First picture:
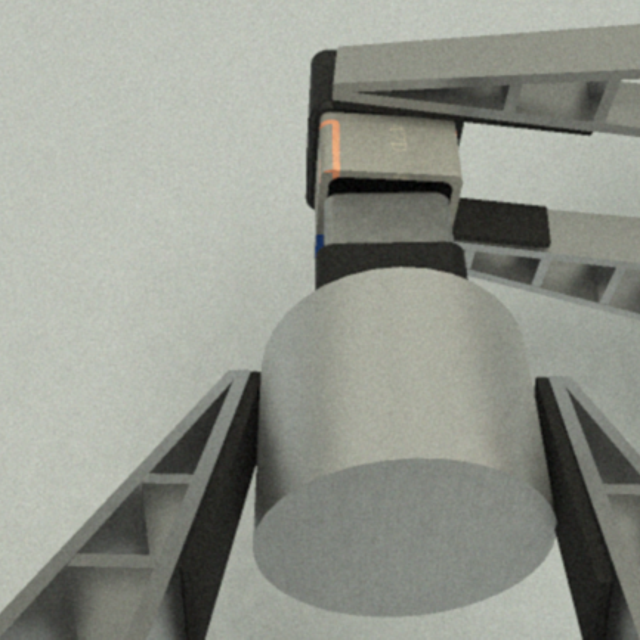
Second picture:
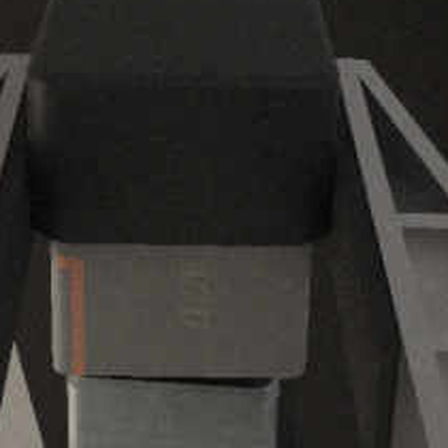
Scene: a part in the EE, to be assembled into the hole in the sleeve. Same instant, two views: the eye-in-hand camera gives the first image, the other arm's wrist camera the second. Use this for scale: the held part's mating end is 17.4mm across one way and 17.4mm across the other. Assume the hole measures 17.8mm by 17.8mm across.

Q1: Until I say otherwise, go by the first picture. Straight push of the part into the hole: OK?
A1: No. Roll the part 4.7° clockwise, as seen from its tail end. Then guide it straight in.

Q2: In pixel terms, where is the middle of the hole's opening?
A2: (385, 222)

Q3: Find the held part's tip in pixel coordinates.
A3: (384, 233)

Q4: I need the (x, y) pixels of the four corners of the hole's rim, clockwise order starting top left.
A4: (328, 176), (454, 182), (435, 263), (322, 259)

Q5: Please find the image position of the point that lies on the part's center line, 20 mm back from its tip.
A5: (391, 344)

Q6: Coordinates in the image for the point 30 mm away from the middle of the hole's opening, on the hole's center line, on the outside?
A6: (396, 394)

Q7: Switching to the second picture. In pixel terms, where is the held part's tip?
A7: (179, 324)

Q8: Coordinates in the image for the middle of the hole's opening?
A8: (179, 304)

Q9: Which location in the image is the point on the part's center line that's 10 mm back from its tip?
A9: (178, 421)

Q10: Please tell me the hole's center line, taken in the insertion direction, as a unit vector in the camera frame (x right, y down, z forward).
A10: [0.01, -0.95, -0.30]

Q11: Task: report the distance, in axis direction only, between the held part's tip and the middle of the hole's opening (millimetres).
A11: 2.1

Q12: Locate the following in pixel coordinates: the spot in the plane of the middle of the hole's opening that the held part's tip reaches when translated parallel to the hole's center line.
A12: (180, 303)

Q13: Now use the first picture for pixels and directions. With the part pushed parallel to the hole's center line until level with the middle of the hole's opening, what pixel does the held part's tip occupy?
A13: (384, 222)
